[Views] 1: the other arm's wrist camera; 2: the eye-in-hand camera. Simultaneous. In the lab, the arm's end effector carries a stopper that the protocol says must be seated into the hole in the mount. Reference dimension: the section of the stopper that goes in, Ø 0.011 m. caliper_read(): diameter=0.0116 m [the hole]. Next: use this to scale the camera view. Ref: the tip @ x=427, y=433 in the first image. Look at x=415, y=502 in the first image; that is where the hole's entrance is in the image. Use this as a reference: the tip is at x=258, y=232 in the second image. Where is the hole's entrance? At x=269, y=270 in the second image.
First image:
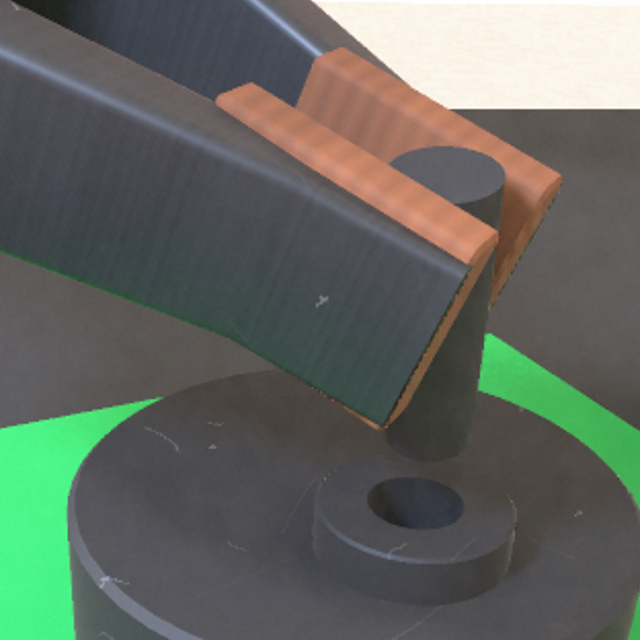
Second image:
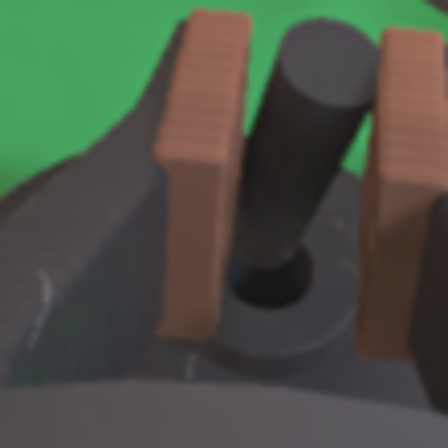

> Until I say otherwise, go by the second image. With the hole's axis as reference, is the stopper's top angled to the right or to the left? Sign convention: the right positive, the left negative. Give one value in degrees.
12
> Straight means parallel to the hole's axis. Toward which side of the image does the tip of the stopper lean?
Left
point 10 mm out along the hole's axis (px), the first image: x=424, y=428
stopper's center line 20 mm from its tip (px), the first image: x=437, y=287
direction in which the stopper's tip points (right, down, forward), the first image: [0.05, 0.74, 0.67]
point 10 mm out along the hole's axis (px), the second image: x=272, y=227
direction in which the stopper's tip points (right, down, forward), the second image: [-0.19, 0.61, 0.77]
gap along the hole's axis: 9 mm
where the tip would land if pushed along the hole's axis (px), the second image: x=255, y=269
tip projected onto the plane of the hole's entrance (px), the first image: x=420, y=495
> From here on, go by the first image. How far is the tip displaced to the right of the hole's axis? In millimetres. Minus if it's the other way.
0
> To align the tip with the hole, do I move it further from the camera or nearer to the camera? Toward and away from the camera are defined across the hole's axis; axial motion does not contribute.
nearer
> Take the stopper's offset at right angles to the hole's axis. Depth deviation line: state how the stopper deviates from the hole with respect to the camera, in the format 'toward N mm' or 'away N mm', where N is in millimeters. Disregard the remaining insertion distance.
away 2 mm
